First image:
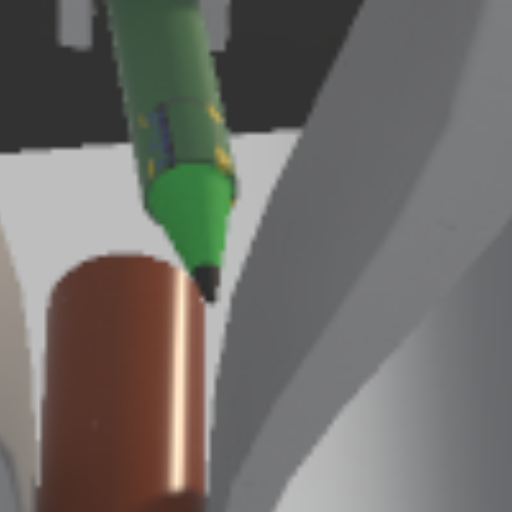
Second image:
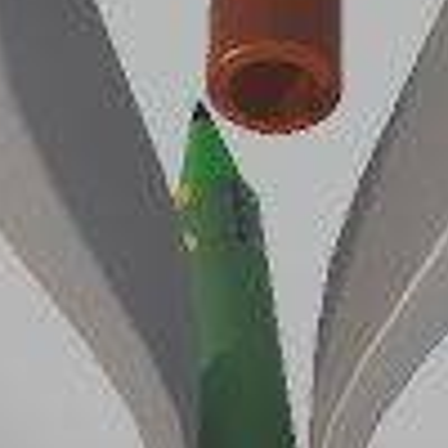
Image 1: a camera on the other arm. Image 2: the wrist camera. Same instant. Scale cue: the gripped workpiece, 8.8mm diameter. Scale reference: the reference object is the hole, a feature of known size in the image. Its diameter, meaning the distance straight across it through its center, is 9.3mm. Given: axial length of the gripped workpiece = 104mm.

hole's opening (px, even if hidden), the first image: [126, 310]
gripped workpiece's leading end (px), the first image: [211, 301]
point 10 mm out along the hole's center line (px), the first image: [128, 232]
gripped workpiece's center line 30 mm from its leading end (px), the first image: [166, 70]
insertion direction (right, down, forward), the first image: [-0.01, 0.80, -0.61]
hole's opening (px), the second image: [274, 92]
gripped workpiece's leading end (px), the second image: [199, 103]
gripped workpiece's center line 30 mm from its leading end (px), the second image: [233, 346]
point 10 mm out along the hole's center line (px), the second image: [271, 172]
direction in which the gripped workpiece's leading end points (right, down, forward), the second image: [-0.13, -0.87, 0.48]
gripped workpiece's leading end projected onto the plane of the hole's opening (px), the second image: [200, 90]
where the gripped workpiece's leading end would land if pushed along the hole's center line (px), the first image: [211, 314]
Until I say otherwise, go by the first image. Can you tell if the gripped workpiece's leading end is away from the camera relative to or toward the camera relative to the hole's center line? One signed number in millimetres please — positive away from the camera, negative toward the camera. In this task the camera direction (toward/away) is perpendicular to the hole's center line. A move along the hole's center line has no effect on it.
0
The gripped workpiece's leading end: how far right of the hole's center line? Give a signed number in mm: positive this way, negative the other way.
7
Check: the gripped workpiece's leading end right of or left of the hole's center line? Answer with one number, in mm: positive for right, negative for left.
7
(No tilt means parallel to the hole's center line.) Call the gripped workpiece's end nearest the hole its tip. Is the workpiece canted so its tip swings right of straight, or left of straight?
Right
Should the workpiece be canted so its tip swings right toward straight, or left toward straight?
Left
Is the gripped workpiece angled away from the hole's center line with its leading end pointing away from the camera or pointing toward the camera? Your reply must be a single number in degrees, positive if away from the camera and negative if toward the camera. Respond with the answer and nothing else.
3
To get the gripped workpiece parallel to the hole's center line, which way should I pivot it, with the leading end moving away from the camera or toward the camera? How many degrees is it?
toward, 3 degrees
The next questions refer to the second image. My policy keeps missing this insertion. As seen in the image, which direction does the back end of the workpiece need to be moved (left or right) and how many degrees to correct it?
Left, 8 degrees
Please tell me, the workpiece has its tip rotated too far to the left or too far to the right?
Too far to the left.
